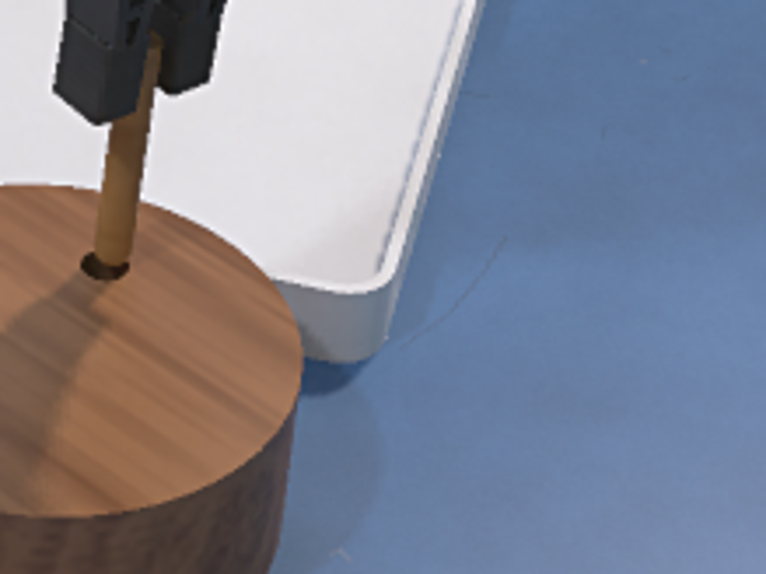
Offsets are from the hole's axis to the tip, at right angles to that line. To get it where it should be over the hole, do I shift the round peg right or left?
left
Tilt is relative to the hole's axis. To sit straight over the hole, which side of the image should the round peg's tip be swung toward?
Right
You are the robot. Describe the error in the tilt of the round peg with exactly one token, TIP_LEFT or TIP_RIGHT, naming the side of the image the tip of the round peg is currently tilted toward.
TIP_LEFT
